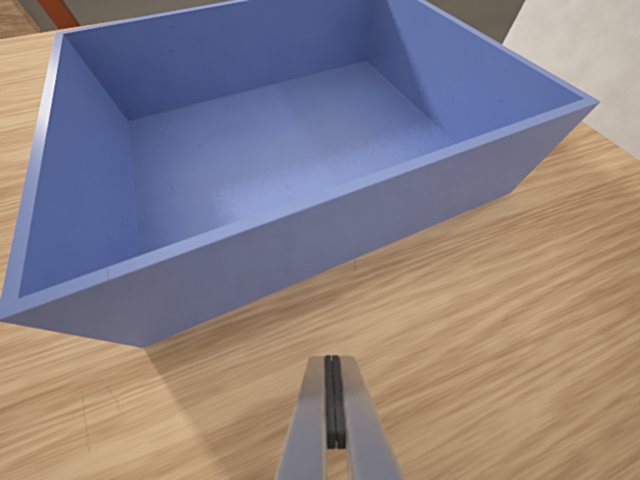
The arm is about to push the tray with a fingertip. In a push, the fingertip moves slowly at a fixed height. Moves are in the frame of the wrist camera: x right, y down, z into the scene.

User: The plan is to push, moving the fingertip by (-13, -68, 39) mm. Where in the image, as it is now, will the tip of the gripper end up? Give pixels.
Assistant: (304, 192)

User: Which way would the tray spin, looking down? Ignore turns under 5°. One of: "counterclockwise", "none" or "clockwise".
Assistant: none

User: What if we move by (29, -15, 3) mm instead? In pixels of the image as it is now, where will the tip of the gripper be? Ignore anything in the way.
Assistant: (409, 318)

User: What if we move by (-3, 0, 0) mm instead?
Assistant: (322, 361)
